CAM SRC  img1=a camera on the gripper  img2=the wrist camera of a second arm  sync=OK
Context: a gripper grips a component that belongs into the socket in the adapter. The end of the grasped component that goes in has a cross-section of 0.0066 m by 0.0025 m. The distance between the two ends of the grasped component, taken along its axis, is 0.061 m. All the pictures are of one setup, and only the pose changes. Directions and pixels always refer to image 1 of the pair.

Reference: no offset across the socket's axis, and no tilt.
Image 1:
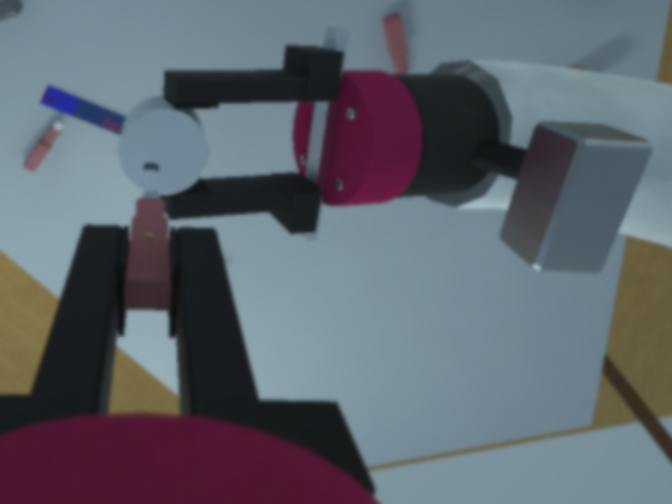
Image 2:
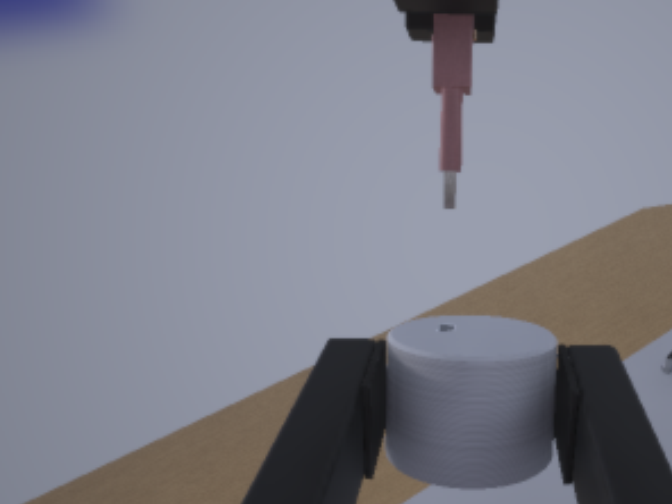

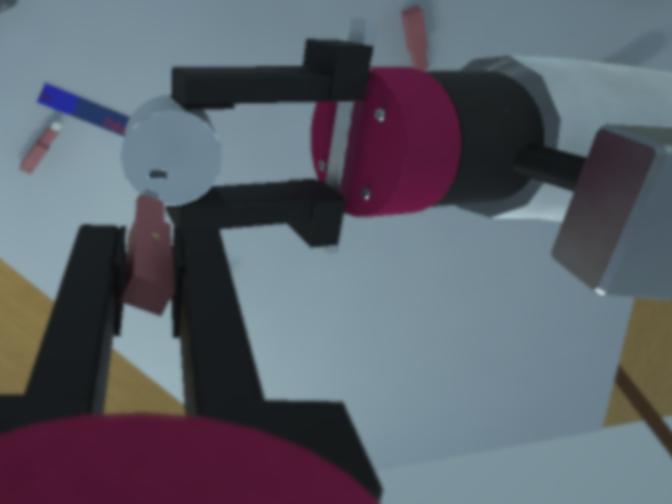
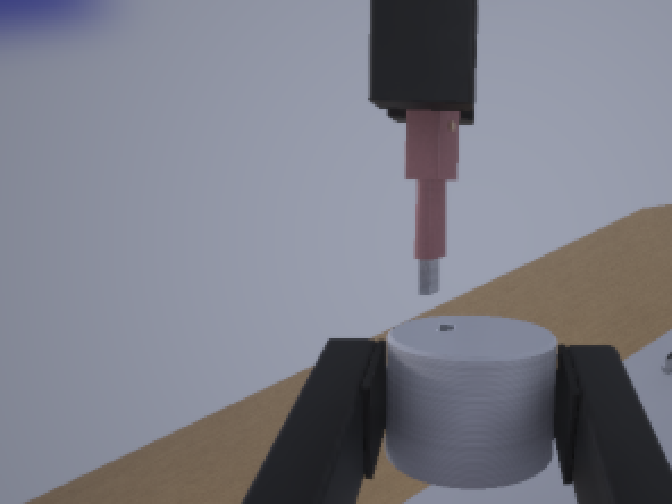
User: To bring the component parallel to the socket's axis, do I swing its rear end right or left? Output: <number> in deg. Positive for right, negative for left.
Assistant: 0.0
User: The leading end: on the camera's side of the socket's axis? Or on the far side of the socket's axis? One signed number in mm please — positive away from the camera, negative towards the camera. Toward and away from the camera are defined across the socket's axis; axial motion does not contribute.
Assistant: 4.4
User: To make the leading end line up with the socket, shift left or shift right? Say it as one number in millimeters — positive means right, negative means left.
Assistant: 2.8
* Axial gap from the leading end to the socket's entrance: 7.6 mm

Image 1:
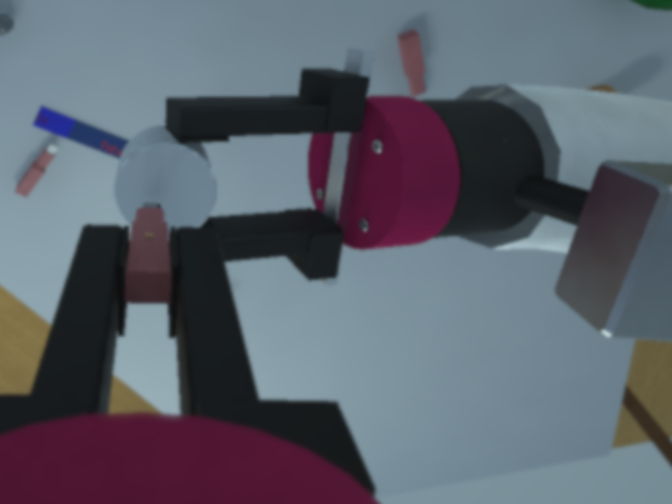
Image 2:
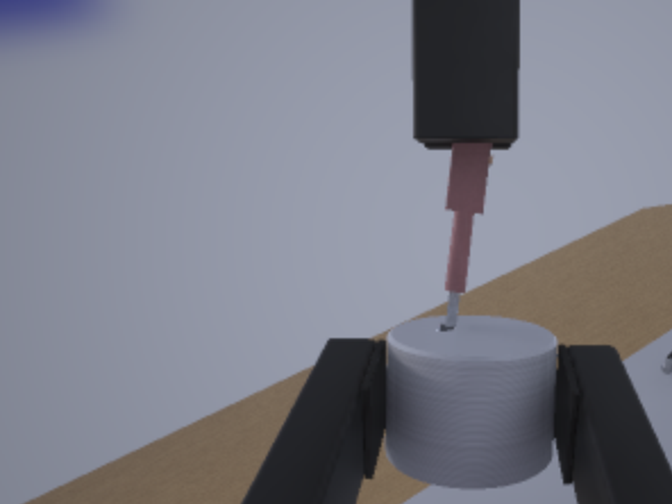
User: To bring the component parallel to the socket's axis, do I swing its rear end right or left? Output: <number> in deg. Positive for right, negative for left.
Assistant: -0.1
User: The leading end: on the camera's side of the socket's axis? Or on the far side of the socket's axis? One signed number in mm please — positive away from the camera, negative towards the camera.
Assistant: -1.1
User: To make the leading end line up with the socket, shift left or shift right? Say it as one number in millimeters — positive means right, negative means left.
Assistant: 0.7
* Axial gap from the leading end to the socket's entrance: 0.6 mm
